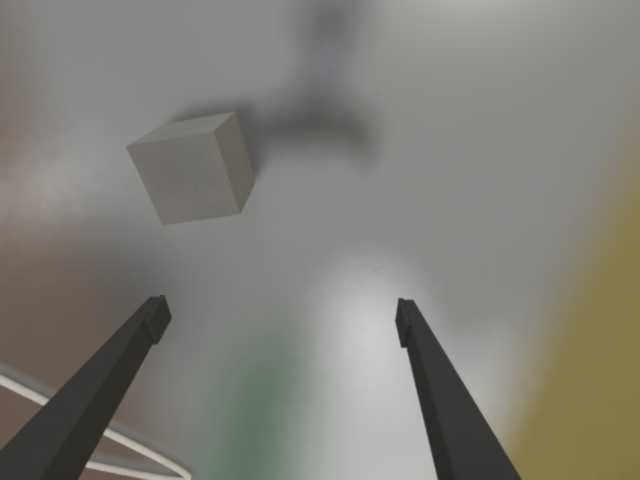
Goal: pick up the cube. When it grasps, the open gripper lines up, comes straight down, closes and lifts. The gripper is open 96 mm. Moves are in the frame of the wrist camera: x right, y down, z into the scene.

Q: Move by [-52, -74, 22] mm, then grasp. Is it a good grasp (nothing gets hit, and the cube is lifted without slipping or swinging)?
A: Yes

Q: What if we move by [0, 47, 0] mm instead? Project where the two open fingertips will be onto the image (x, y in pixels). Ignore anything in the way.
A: [168, 416] and [396, 421]

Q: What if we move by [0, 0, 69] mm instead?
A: [217, 285] and [371, 286]

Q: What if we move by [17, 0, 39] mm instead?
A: [233, 292] and [412, 294]

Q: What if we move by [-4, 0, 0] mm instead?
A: [158, 306] and [386, 309]

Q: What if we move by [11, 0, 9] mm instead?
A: [203, 302] and [417, 305]

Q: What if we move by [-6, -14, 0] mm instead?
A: [154, 272] and [381, 274]

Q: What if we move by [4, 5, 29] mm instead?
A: [202, 304] and [392, 306]

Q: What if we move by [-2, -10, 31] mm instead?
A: [190, 274] and [378, 276]
